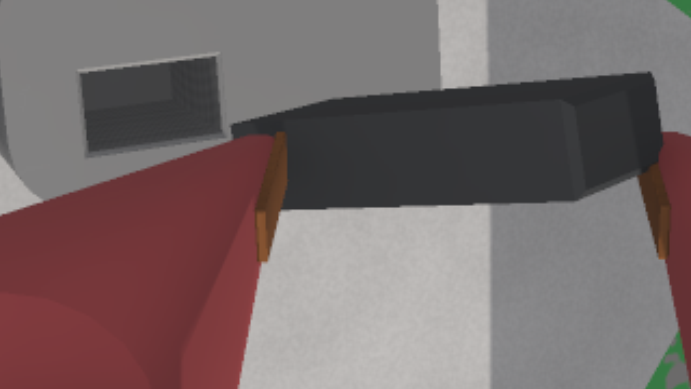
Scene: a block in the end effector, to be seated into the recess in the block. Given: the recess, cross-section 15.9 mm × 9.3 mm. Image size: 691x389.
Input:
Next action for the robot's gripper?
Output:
Tilt the block's rear end 28° left and 10° toward the bottom of the picture, pivoting on its tip. Move the block 4.5 mm left and 0.8 mm toward the bottom of the picture. Then slide it straight in.

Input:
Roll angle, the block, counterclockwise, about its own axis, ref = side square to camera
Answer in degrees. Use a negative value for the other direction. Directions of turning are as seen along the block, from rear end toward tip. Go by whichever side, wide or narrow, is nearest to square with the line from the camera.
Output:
9
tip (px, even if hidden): (284, 153)
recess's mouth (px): (154, 104)
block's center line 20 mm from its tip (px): (445, 143)
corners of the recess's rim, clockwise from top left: (81, 73), (217, 56), (223, 133), (89, 153)
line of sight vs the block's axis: 47°
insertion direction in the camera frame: [-0.45, -0.20, 0.87]
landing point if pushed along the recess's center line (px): (191, 93)
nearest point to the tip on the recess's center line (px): (241, 166)
